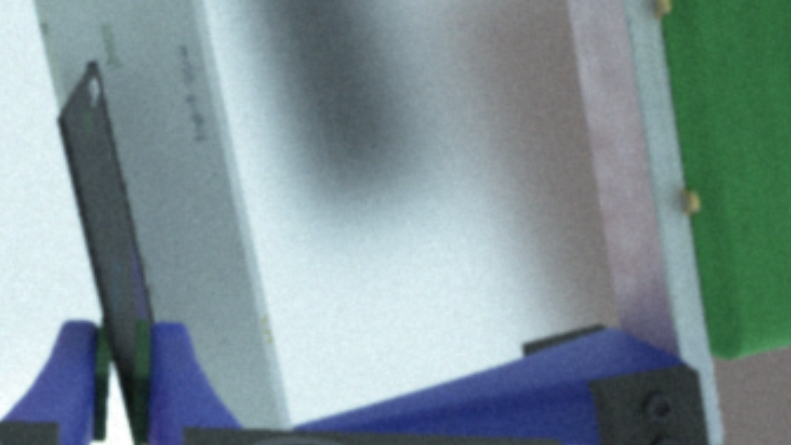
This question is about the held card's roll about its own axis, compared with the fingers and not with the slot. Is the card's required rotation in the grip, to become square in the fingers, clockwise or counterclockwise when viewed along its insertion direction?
Clockwise
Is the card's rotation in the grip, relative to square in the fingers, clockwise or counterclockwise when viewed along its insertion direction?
Counterclockwise
